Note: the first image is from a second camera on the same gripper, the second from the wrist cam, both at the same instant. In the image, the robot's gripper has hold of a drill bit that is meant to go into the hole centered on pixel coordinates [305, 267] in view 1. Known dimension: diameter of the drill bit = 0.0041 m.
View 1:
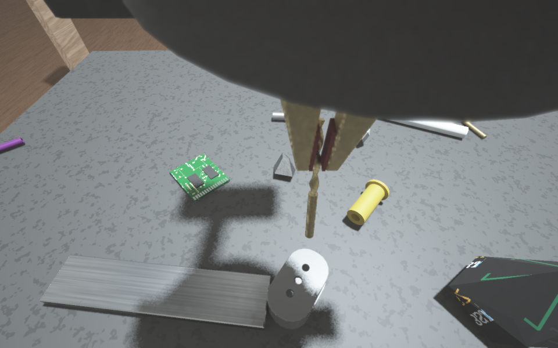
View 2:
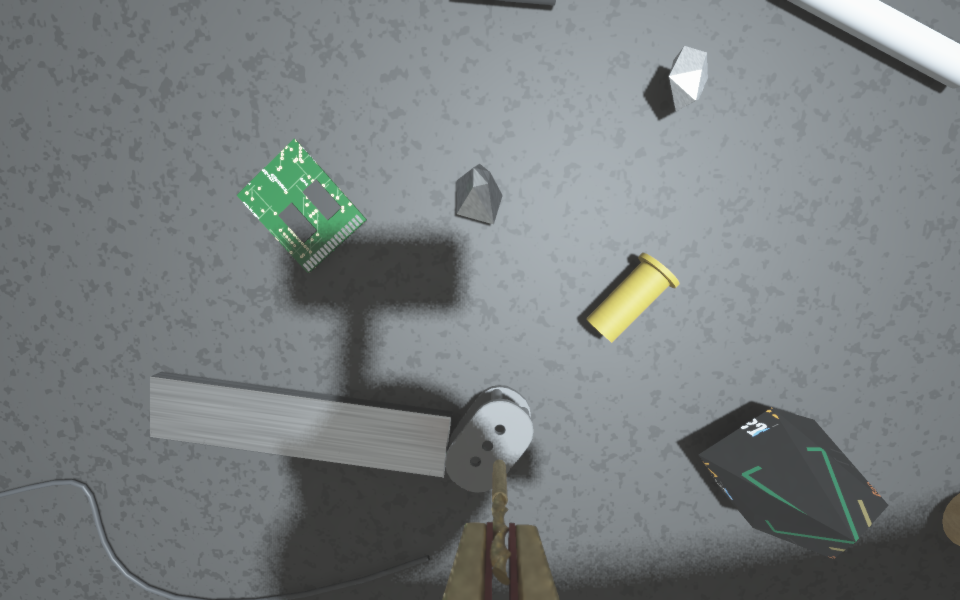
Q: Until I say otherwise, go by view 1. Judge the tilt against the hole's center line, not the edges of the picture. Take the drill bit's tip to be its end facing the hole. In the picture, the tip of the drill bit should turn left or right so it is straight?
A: left
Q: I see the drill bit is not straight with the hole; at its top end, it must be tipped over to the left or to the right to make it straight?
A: It must be tipped to the right.
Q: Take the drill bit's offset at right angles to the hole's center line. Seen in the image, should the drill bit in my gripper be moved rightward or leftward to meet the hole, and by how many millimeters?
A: Rightward, 1.1 mm
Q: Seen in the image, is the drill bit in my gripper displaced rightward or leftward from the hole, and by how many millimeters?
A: Leftward, 1.1 mm
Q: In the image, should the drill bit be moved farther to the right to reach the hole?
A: Yes
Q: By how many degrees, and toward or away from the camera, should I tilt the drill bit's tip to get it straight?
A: 11 degrees, away from the camera.
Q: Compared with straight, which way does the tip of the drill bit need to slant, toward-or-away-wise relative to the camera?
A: Away from the camera
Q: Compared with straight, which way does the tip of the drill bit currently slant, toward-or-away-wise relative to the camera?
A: Toward the camera
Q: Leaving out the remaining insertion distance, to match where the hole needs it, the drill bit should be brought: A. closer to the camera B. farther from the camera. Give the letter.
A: A
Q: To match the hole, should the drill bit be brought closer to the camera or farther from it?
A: Closer
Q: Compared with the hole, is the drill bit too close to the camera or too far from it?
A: Too far
